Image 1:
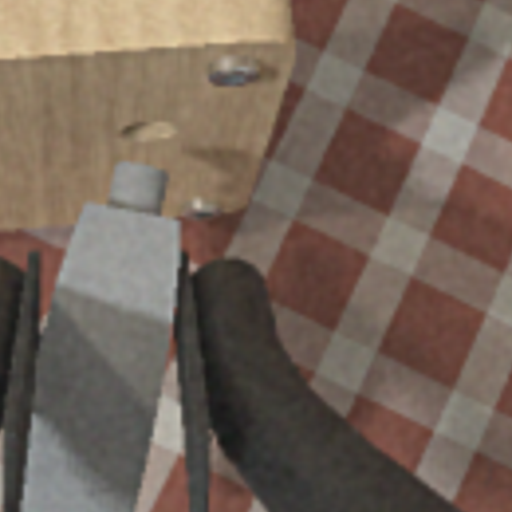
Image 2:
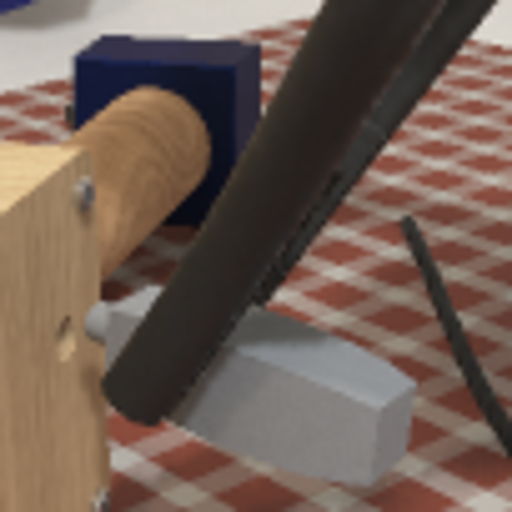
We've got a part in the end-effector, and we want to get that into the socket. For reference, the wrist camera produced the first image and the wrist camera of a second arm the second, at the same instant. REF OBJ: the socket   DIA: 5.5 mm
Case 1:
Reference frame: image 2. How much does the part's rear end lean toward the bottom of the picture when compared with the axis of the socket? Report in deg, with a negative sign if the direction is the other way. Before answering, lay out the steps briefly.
Tip at (96, 320)
30 mm back along its center line: (296, 397)
If it were straight, that would be at (325, 347)
The difference has a component of 52.3 px toward the bottom of the picture
At about 8.37 px/mm, that's 52.3 / 8.37 = 6.2 mm
Its rear end leans asin(6.2 / 30) = 12° that way, so its tip points toward the top of the picture
Answer: 12

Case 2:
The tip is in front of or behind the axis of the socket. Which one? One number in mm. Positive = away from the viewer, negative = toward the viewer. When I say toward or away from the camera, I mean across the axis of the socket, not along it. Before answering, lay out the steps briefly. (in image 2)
Image 2: tip at (96, 320), socket at (65, 339)
Image 1: tip at (142, 169), socket at (147, 131)
Let g be the gap along the axis, d the offset away from image 2's camera, and s the offset downward in image 2
s ≈ -2.8 mm
In image 2 it looks 3.6 mm out along the axis: 0.93 g + 0.38 d = 3.6
In image 1 it looks -0.8 mm across the axis (right is positive): 0.88 d - 0.48 s = -0.8
Solving: g = 4.9 mm, d = -2.4 mm
Answer: -2.4

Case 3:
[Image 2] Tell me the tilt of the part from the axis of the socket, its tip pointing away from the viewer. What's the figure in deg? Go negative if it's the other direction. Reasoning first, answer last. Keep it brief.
If it were straight, the part would be seen about 69° from end-on
It's seen about 57° from end-on
Its rear end leans 69 - 57 = 12° toward the viewer, so its tip points away from the viewer
Answer: 12
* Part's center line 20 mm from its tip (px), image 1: (100, 376)
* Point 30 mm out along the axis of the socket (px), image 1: (173, 437)
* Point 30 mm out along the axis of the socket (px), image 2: (289, 366)
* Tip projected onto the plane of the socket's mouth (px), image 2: (61, 316)
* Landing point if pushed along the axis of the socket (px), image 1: (138, 120)

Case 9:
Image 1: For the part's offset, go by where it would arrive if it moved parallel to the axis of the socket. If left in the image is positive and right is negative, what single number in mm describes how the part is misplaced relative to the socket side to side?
+0.8 mm

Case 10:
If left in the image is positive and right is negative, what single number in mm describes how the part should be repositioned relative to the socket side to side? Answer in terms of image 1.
-0.8 mm
